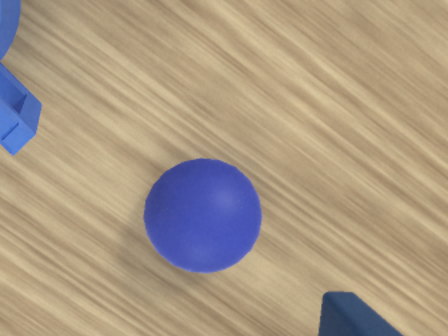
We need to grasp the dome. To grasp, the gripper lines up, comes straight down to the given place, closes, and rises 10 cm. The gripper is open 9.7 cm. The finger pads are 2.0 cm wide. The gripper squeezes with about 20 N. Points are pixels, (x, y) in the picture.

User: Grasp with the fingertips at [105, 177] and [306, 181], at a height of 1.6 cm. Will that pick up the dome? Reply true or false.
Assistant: false
